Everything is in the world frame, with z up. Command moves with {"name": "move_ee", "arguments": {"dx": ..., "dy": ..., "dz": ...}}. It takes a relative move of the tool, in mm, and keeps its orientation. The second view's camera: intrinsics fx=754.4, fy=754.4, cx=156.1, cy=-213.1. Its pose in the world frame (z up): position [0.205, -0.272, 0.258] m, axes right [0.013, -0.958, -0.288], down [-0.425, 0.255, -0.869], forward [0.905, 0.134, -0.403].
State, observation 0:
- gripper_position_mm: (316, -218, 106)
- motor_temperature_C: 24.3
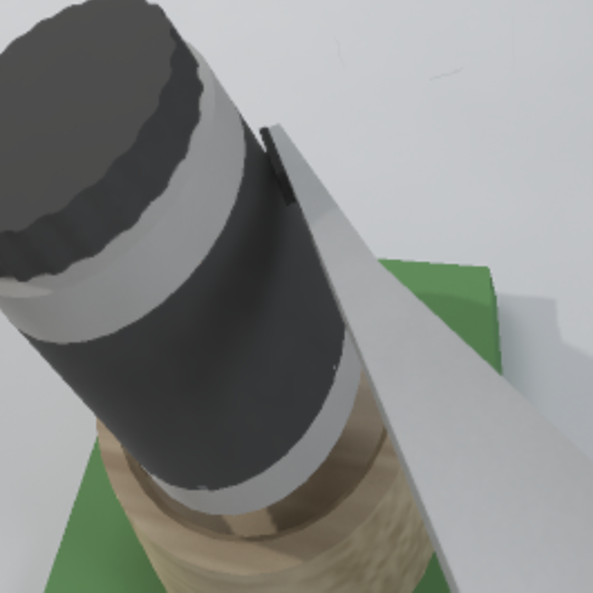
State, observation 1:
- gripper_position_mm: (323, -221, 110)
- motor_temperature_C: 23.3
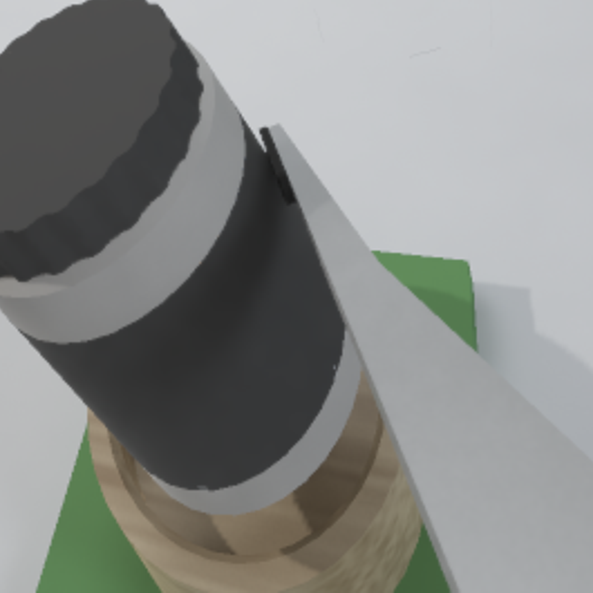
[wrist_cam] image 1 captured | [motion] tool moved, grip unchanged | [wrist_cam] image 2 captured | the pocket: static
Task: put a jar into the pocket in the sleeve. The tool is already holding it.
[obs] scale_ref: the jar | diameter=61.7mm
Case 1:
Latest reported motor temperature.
23.3 C

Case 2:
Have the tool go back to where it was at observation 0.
{"name": "move_ee", "arguments": {"dx": -7, "dy": 3, "dz": -4}}

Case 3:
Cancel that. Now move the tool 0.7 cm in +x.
{"name": "move_ee", "arguments": {"dx": 7, "dy": 0, "dz": 0}}
